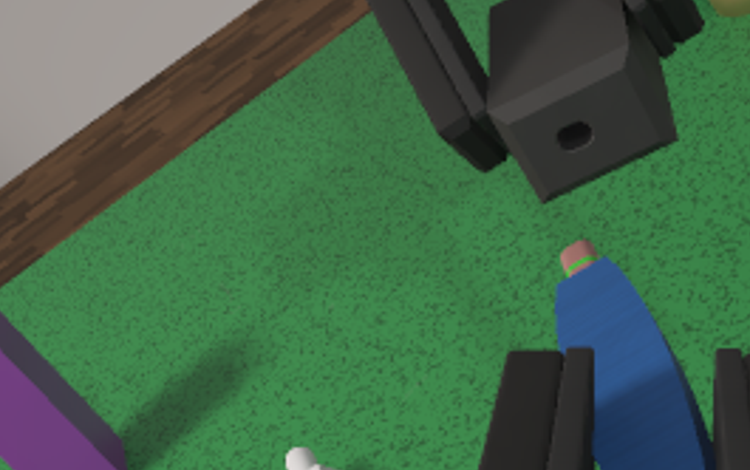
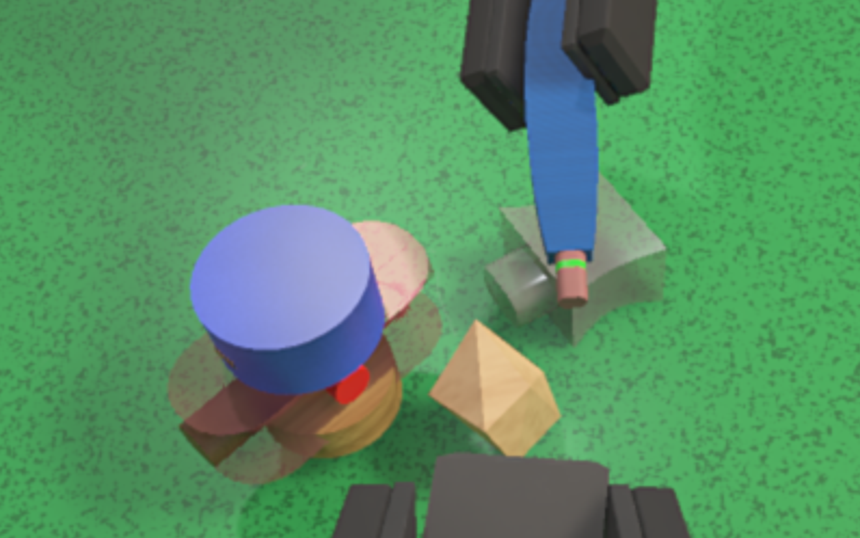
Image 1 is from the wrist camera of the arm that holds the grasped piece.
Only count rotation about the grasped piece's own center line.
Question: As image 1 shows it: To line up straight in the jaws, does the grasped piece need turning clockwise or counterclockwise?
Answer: clockwise
